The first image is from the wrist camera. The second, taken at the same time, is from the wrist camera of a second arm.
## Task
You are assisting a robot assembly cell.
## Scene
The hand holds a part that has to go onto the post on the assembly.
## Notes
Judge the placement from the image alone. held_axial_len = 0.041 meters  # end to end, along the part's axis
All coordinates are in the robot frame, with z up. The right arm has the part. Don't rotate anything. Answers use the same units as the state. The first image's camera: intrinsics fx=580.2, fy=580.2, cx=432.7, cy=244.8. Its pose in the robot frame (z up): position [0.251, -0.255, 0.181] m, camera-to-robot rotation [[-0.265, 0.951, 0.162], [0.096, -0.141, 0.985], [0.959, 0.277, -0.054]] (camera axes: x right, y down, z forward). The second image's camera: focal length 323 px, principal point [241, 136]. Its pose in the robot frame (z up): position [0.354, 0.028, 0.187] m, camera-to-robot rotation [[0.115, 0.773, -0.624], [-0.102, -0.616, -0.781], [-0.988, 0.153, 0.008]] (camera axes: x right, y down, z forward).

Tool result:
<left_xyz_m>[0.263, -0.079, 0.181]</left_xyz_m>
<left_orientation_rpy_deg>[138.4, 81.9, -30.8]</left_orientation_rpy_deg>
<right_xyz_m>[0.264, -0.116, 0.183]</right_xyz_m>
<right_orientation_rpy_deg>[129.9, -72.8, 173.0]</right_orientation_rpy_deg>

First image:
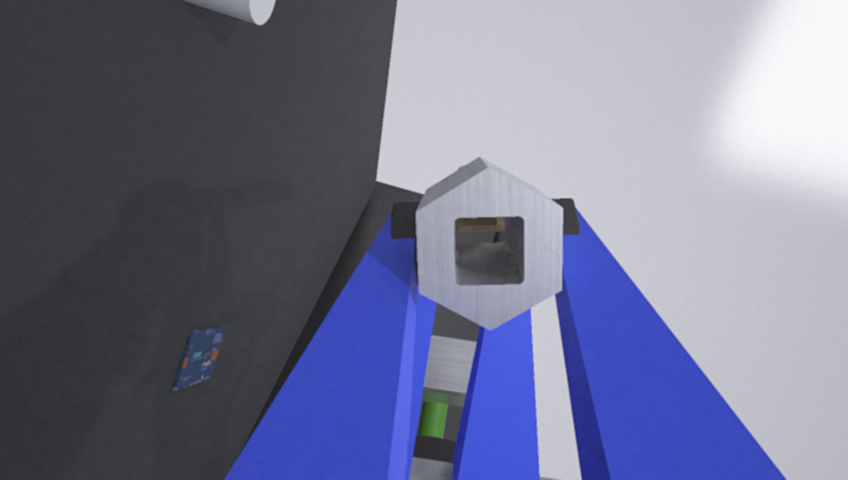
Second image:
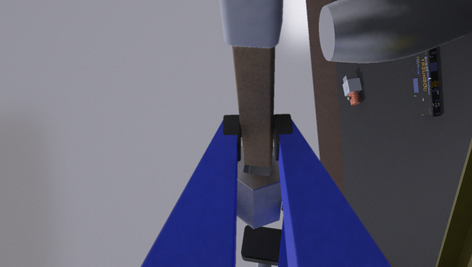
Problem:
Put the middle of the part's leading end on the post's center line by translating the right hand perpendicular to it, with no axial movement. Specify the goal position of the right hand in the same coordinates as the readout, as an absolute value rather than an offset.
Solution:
[0.262, -0.116, 0.182]
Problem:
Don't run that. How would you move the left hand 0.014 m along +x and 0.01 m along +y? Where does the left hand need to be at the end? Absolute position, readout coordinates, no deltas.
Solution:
[0.277, -0.069, 0.181]
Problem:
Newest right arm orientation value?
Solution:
[129.9, -72.8, 173.0]
